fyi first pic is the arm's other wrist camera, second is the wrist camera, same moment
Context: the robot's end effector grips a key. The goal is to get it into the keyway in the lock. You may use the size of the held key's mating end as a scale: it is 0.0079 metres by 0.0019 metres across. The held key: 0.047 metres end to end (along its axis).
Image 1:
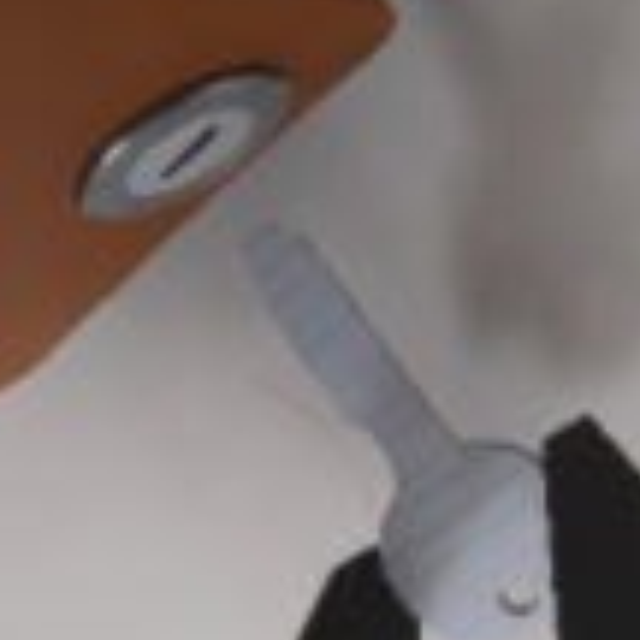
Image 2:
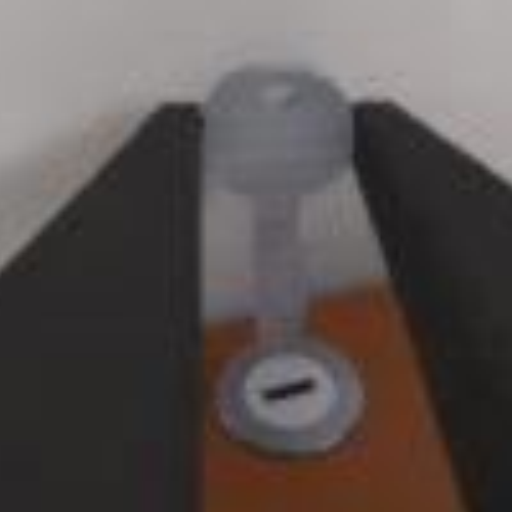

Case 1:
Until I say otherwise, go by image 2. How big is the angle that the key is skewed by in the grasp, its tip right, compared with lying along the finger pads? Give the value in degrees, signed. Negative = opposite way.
3
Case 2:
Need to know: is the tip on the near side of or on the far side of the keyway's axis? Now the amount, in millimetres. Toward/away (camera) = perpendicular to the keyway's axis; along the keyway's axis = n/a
1 mm to the near side
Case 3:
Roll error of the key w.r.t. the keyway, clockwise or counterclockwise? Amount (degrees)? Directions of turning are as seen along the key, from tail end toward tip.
Unclear from this view: probably between 26 deg clockwise and 3 deg counterclockwise. I'd look again from closer, or from another side.
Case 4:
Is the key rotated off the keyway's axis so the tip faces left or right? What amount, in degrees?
4 deg right
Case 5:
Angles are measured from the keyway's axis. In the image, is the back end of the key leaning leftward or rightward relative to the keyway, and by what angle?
Leftward, 4°
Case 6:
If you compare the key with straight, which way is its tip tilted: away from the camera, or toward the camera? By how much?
Toward the camera, 11 degrees
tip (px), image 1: x=248, y=234
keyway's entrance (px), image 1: x=189, y=152
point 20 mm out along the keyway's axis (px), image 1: x=292, y=321
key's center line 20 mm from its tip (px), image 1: x=375, y=401
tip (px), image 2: x=285, y=351
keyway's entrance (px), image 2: x=289, y=390
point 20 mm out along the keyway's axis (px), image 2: x=294, y=308
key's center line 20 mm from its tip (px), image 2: x=282, y=242
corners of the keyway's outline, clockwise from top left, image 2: x=260, y=391, x=312, y=378, x=318, y=390, x=265, y=403
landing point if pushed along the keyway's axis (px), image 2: x=283, y=393
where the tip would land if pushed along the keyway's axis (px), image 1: x=195, y=146
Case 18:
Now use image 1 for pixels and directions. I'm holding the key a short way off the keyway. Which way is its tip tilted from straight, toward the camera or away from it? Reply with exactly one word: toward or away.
toward
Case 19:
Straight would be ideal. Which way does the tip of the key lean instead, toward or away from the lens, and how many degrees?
Toward the lens, 10°
